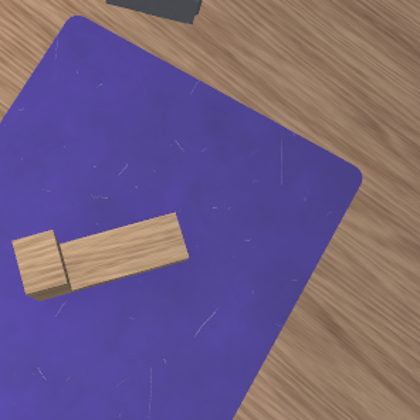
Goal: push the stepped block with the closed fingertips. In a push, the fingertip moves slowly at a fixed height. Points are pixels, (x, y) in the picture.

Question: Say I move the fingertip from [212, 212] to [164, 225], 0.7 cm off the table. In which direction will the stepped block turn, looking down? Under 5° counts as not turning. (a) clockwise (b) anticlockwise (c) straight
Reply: c
